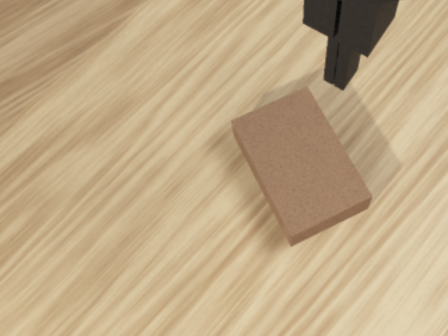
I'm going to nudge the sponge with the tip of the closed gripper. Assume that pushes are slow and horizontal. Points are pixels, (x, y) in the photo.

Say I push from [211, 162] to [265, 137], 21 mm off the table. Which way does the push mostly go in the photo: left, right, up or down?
right

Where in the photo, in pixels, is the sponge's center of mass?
[299, 164]

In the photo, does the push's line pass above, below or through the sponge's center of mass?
Above it

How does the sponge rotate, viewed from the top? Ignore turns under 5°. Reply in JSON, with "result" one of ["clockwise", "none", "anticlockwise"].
{"result": "clockwise"}
